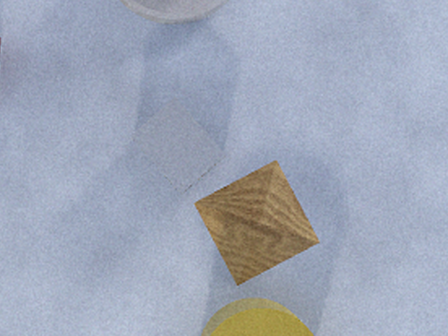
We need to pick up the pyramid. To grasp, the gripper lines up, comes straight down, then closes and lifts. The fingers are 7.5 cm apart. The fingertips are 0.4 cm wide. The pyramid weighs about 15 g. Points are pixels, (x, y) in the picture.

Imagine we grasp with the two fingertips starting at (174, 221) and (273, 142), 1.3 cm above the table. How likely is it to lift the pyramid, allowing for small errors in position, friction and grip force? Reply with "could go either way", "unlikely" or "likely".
unlikely
